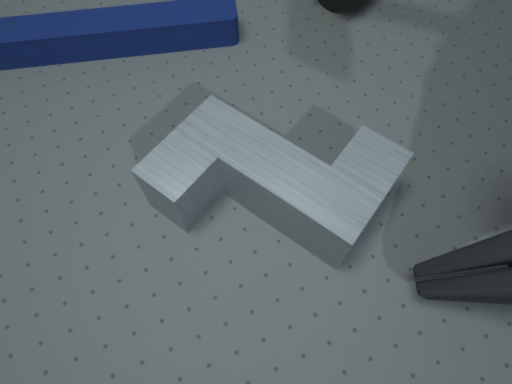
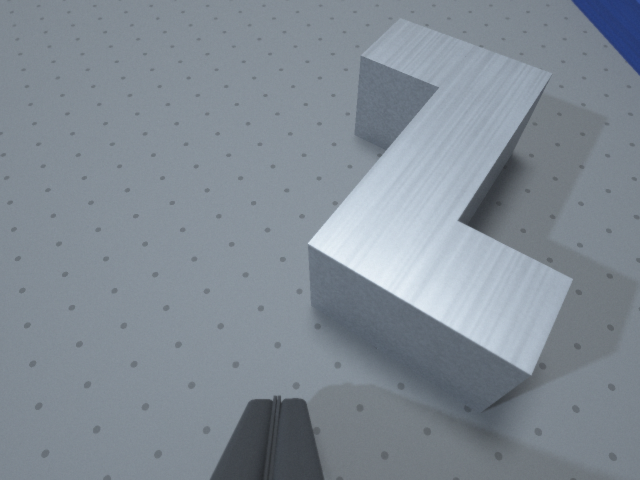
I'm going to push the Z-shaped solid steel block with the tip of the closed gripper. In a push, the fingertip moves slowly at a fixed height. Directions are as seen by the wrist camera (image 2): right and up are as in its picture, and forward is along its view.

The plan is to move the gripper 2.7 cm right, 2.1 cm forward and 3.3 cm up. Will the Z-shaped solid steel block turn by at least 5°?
No.

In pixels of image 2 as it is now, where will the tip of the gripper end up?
(379, 270)

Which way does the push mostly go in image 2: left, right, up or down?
up

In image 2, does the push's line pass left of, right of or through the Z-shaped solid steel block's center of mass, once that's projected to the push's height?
Through it

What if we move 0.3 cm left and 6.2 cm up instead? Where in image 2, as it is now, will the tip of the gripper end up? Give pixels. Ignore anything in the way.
(266, 154)

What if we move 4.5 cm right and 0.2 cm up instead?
(465, 402)
